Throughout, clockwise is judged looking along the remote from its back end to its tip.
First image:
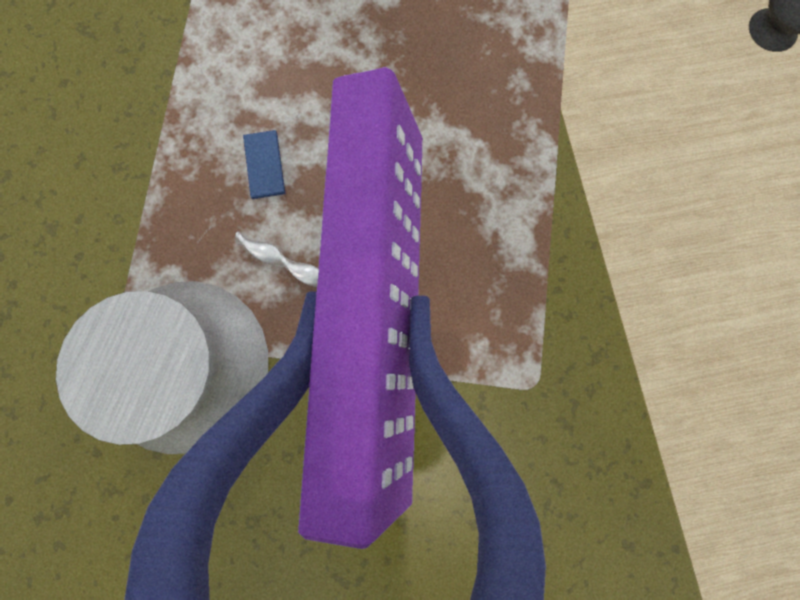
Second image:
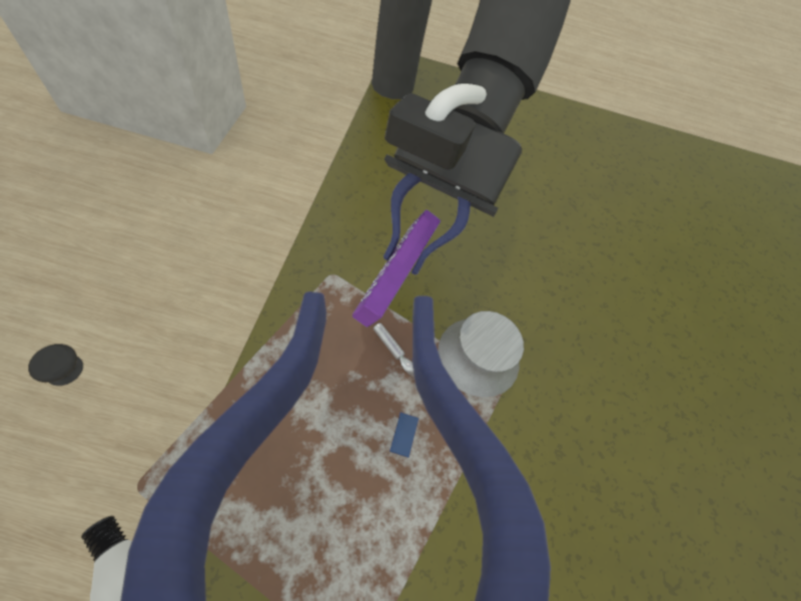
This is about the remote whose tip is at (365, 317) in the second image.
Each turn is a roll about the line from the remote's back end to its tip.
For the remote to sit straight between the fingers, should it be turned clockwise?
Yes
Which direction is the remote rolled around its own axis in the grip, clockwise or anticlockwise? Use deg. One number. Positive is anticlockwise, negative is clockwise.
18
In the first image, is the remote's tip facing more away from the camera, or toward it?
Away
